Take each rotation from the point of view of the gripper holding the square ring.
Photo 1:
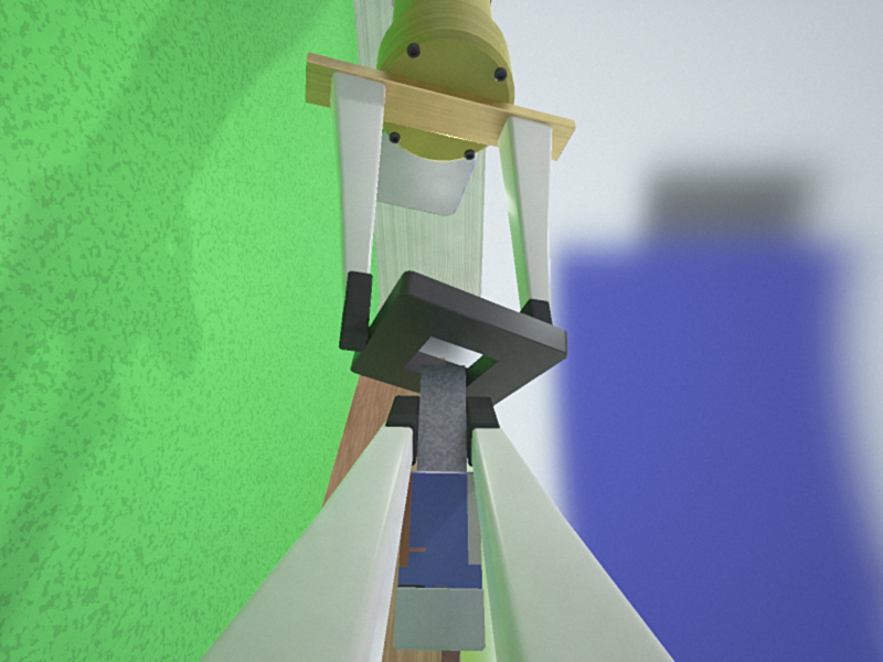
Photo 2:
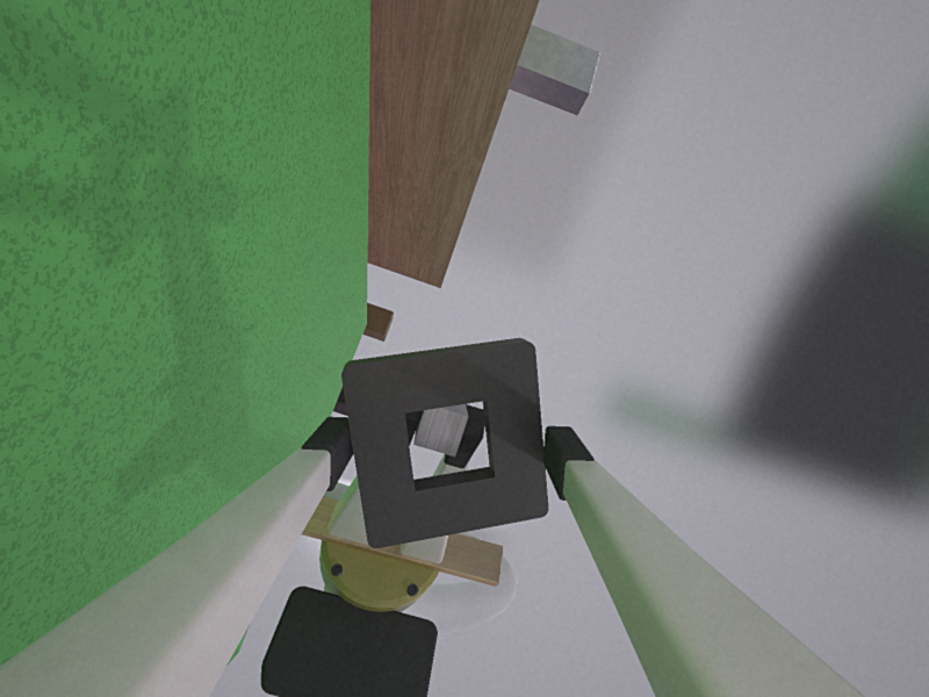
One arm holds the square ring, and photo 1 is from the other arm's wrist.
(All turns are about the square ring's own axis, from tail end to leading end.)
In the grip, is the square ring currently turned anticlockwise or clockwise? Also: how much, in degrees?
Anticlockwise, 9°
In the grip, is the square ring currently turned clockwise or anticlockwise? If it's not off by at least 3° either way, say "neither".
Anticlockwise
